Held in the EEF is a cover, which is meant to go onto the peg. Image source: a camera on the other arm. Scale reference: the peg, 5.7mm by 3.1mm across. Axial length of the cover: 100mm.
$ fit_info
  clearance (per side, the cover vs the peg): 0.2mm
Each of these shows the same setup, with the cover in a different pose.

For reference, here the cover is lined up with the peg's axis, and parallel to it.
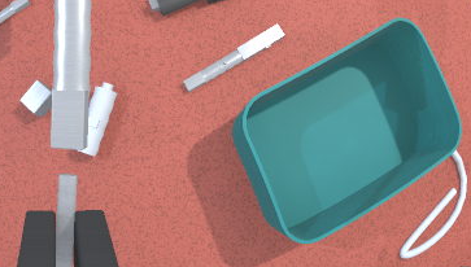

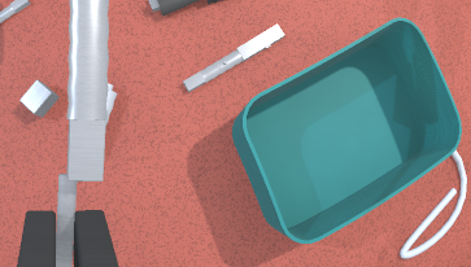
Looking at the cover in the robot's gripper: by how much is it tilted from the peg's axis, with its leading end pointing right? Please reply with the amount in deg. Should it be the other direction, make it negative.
0

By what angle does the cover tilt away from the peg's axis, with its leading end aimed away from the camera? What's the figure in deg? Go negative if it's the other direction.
0
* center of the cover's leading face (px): (84, 178)

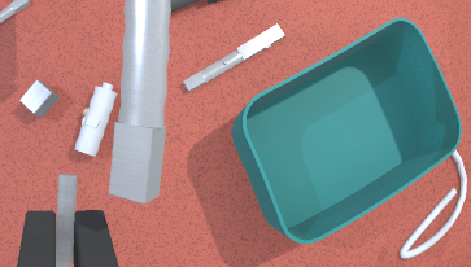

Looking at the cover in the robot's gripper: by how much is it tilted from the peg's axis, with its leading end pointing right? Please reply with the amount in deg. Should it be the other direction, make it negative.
-2

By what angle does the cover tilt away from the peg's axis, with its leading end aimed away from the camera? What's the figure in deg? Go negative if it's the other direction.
5
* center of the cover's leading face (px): (133, 196)

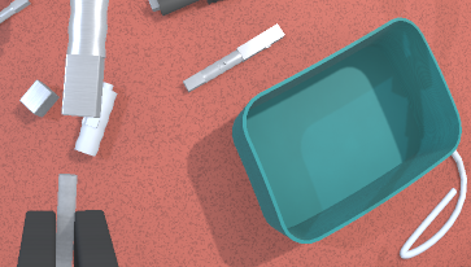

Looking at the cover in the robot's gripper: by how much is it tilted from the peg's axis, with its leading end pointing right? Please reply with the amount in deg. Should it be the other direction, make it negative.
-3

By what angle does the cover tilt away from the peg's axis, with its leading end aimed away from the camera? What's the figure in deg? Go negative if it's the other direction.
-2
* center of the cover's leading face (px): (81, 116)
